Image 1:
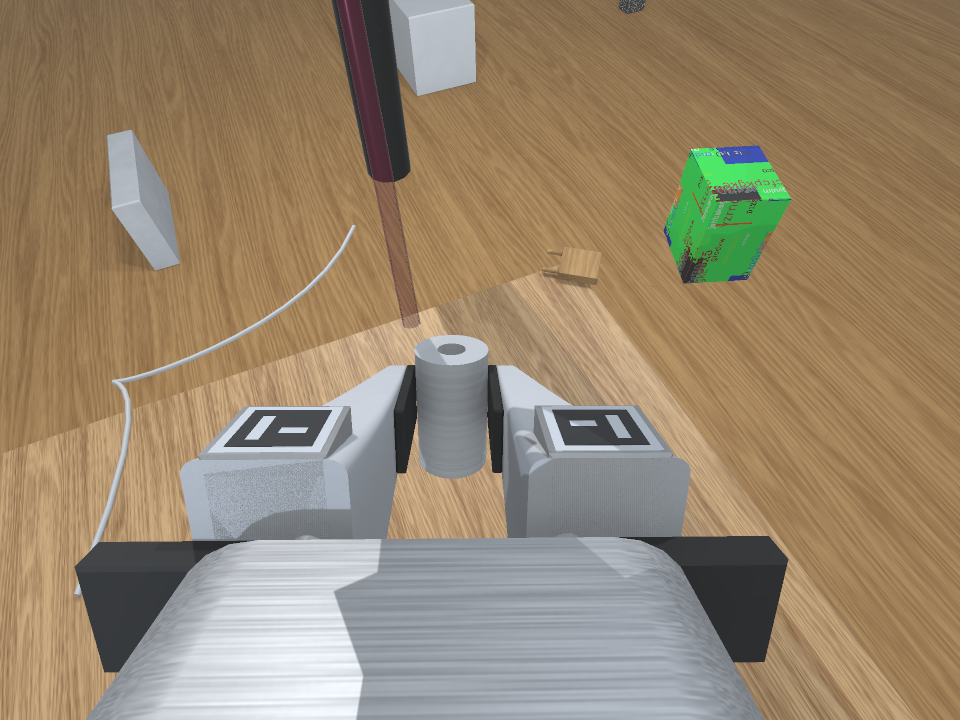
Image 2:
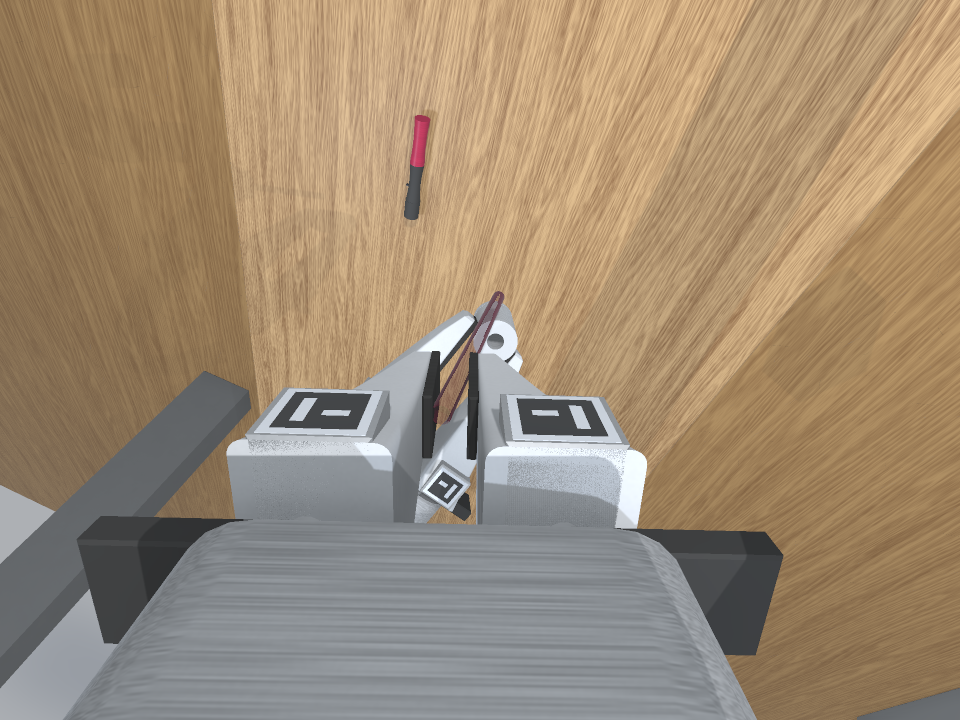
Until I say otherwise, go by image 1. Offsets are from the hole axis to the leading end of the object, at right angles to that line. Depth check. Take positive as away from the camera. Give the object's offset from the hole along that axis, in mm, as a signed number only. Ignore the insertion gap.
+17.4
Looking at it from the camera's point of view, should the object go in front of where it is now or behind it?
front
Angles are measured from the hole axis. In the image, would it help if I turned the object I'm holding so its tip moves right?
No
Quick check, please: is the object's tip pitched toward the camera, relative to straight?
No
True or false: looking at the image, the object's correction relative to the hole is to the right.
True
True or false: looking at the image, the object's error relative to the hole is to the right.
False
